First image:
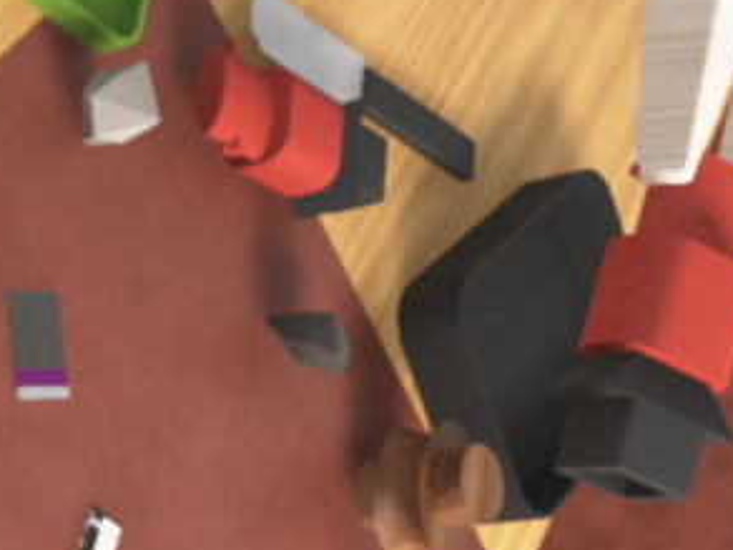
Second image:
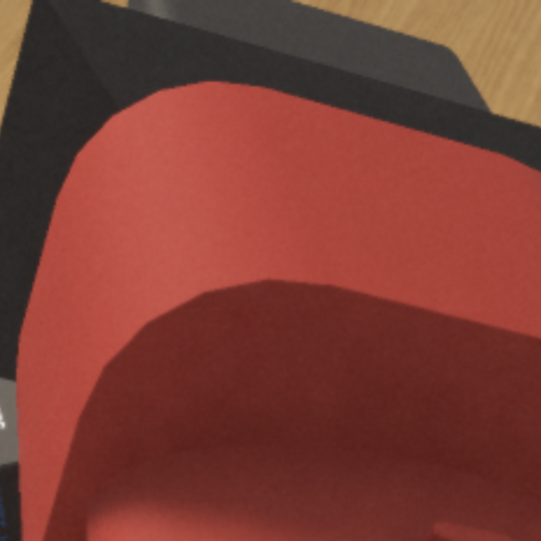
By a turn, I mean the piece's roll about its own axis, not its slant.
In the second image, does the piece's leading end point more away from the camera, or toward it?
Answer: Away
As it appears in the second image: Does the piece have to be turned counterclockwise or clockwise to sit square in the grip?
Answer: Counterclockwise
